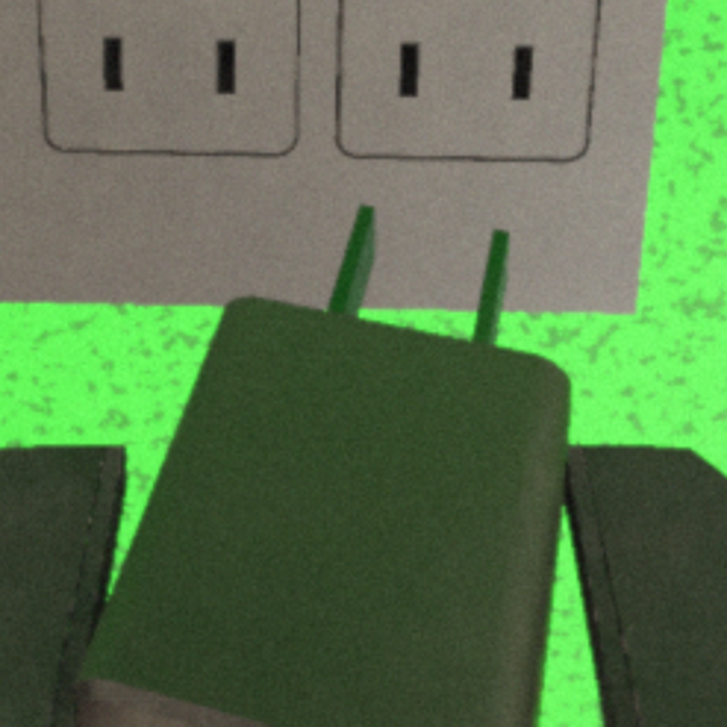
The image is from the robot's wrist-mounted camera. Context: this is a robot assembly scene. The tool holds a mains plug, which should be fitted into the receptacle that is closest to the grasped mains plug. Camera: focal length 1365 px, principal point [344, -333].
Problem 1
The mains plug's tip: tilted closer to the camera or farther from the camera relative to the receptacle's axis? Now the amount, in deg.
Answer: 7° closer

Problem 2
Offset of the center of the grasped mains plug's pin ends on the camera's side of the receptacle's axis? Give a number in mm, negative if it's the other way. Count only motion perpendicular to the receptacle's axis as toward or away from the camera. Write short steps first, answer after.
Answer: Tip at [434, 239], receptacle at [465, 71]
Gap along the axis ≈ 25.6 mm
Pushed straight in, it lands at [419, 83]
Its miss has a component of 7.2 px farther from the camera
Scale that way ≈ 7.78 px/mm
Offset = 7.2 / 7.78 = 0.9 mm
=> -0.9

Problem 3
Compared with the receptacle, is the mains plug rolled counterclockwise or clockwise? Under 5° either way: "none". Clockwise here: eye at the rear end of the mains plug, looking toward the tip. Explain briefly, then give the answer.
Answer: Across its tip, its midline runs from [361, 225] to [508, 253]
Matched to the receptacle, that would run from [361, 224] to [508, 254]
So it's rolled about 1° counterclockwise
=> none

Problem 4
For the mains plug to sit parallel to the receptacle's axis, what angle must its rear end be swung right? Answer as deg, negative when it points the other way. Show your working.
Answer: Tip at [434, 239]
30 mm back along its center line: [358, 548]
If it were straight, that would be at [459, 518]
The difference has a component of 106.0 px left
At about 13.42 px/mm, that's 106.0 / 13.42 = 7.9 mm
Its rear end leans asin(7.9 / 30) = 15° that way, so its tip points right
=> 15

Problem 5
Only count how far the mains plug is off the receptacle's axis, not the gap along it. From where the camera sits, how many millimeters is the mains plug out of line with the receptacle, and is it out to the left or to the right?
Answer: 5.3 mm, to the left

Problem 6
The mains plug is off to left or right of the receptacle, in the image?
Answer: Left

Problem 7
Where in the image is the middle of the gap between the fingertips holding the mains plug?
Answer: [344, 462]

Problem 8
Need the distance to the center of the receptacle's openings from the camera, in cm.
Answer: 16.0 cm

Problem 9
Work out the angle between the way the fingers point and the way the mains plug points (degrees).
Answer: 17

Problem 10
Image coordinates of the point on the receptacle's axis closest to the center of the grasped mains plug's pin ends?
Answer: [489, 225]

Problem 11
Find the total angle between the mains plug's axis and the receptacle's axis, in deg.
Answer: 17
